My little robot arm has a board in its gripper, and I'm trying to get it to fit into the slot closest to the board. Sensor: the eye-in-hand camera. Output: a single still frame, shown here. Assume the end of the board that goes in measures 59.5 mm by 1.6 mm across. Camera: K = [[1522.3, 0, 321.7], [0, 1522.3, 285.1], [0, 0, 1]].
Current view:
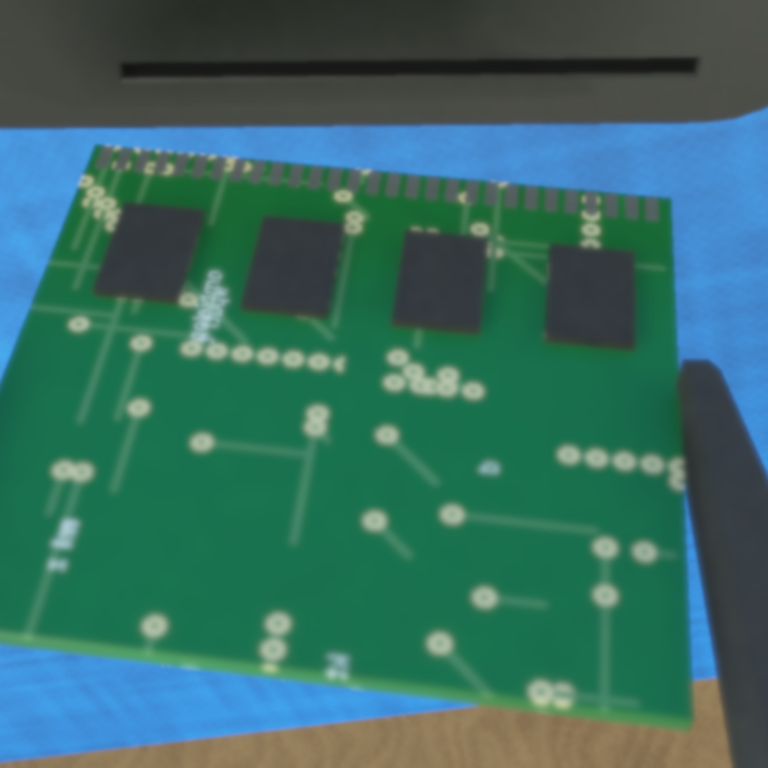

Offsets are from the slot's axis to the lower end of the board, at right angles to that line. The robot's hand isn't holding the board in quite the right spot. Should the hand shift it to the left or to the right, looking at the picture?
It should shift it to the right.

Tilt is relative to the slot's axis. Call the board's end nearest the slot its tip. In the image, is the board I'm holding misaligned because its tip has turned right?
Yes

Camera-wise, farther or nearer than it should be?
Farther

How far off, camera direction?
5.4 mm too far from the camera.

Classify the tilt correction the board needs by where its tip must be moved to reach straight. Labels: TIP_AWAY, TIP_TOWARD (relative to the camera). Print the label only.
TIP_TOWARD
